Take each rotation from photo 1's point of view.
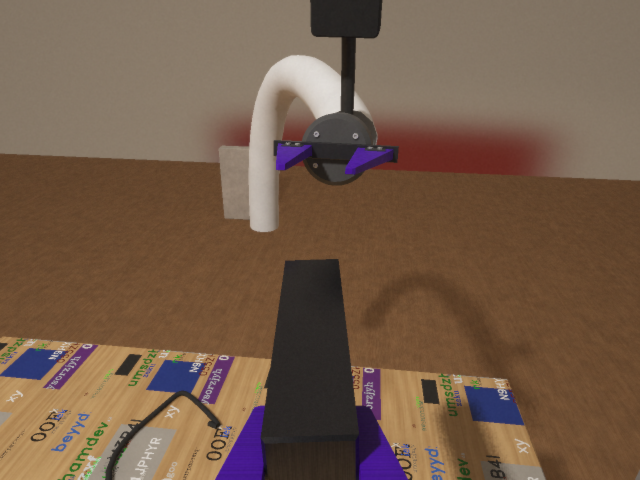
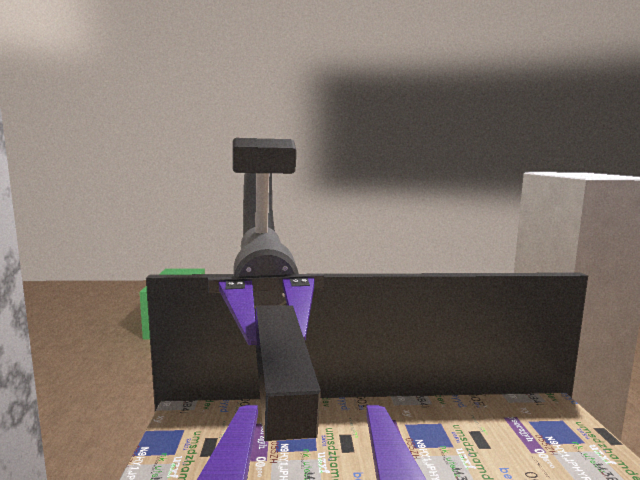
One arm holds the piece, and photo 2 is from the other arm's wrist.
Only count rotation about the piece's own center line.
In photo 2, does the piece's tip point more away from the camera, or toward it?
Toward
